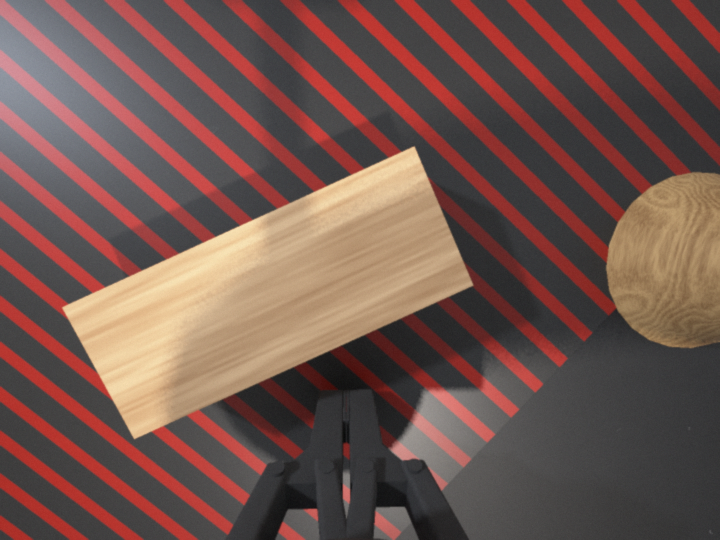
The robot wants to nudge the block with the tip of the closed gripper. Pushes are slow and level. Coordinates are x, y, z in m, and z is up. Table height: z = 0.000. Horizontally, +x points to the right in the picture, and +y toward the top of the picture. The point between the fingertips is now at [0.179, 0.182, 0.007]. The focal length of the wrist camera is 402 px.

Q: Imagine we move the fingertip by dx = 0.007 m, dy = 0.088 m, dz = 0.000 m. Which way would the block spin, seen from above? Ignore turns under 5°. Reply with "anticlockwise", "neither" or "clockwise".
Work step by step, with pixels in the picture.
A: The push goes from [346, 401] to [363, 177].
In the picture, it goes mostly up.
The center of mass is at [280, 287]. Projected to the push's height, it's at [286, 282].
The push's line passes right of the center of mass.
Pushing up, right of the center of mass, turns it counterclockwise.
Answer: anticlockwise
